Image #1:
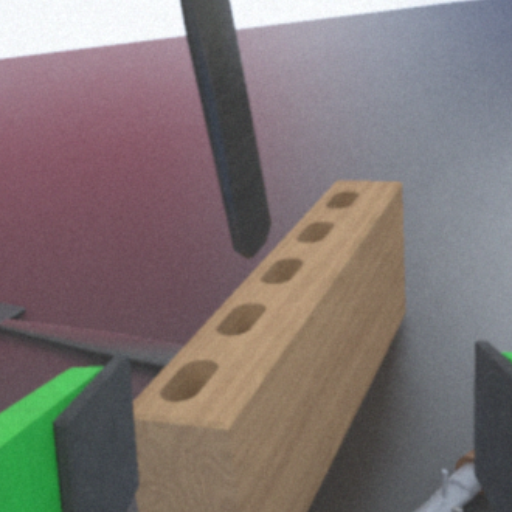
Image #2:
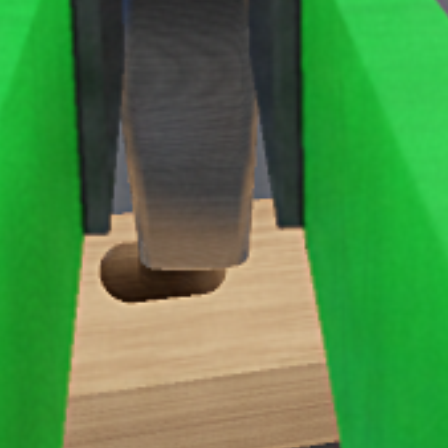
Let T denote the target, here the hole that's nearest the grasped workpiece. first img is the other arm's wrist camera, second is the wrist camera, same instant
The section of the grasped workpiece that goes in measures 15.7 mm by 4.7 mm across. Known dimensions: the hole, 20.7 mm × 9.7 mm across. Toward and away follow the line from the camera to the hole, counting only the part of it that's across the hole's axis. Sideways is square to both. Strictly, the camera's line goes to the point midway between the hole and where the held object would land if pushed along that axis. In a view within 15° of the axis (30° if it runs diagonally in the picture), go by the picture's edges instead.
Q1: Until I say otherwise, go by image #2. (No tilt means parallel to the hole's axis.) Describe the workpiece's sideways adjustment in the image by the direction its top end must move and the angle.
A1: Right, 10°
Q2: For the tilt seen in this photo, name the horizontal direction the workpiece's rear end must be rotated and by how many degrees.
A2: Right, 10°
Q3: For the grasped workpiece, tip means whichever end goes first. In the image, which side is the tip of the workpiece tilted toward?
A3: Right
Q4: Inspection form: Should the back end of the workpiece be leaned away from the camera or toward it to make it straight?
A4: The back end should be leaned 9° away from the camera.
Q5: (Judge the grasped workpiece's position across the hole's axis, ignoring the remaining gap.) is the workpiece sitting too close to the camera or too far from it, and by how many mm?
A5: too close to the camera, 6 mm
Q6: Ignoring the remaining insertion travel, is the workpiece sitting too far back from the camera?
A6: No.
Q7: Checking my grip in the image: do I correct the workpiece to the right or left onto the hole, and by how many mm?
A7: Left, 3 mm
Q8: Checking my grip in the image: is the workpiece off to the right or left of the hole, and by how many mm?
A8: Right, 3 mm
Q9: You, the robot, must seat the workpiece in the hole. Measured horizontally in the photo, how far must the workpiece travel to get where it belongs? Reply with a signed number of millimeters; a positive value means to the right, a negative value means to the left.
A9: -3 mm
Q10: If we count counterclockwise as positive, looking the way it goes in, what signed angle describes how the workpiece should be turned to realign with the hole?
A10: 9°
